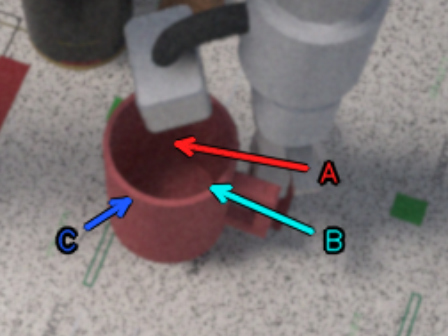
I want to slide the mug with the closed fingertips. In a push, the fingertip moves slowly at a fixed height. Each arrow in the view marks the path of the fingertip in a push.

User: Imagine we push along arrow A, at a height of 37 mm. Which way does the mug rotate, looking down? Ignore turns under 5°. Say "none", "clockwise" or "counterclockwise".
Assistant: counterclockwise
